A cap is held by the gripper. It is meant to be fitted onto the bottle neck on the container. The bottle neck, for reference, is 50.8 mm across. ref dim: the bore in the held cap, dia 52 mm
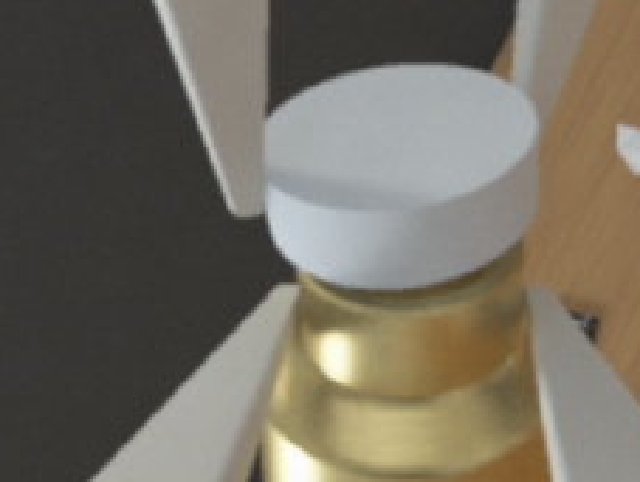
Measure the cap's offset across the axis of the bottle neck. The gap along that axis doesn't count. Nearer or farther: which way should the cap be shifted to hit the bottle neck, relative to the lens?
Farther
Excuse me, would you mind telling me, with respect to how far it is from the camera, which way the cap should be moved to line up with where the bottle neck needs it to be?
Farther from the camera
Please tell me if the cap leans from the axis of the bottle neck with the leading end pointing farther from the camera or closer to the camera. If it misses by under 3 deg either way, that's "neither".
farther
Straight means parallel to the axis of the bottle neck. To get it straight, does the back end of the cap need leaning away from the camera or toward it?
Away from the camera
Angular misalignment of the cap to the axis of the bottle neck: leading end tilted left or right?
right
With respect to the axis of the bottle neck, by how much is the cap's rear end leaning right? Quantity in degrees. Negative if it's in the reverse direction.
-5
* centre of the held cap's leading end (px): (405, 194)
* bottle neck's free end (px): (412, 241)
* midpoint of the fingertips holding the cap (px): (397, 183)
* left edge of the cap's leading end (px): (272, 207)
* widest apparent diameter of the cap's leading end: 268 px
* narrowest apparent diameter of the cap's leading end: 160 px
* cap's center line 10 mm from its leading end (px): (400, 154)
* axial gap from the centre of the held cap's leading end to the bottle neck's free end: 14 mm
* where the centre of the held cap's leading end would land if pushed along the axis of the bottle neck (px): (406, 254)
